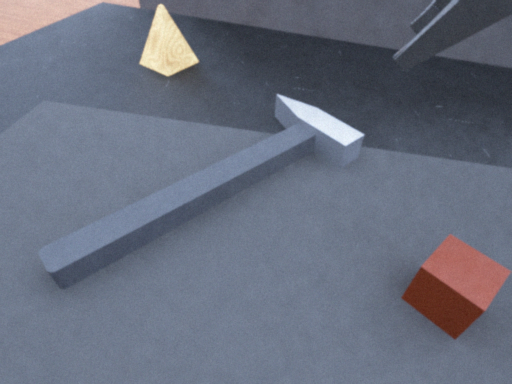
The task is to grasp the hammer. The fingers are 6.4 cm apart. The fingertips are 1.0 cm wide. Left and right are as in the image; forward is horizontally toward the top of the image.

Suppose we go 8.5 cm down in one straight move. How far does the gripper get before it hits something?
All the way
